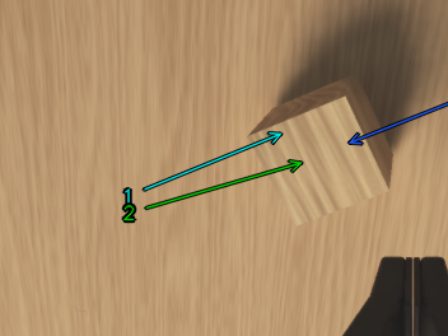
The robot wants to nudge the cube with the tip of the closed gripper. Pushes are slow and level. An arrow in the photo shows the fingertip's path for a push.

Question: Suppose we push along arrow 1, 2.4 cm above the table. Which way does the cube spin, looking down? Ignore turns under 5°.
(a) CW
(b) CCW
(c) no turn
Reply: a
